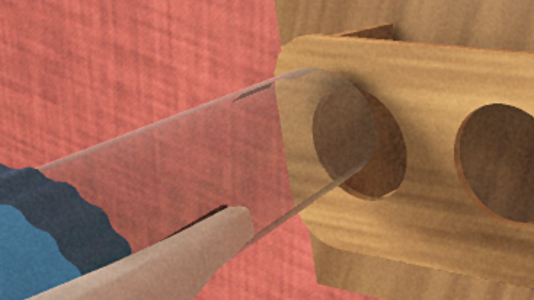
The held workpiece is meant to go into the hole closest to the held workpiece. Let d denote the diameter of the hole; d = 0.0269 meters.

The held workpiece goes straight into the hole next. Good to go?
No. Swing the held workpiece's tail end 5° toward the top of the picture and 15° away from the viewer, pivoting on its tip. Move the held workpiece 7 mm toward the bottom of the picture and 2 mm toward the viewer. Then slide it straight in.
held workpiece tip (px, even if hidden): (320, 124)
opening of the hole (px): (358, 144)
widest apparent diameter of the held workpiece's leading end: 110 px
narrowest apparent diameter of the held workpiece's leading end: 94 px
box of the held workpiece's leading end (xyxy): [269, 72, 372, 174]
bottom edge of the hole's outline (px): (382, 199)
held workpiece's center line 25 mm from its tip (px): (248, 162)
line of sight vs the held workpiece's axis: 34°
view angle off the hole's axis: 48°
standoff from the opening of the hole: 6 mm
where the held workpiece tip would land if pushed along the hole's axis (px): (340, 117)
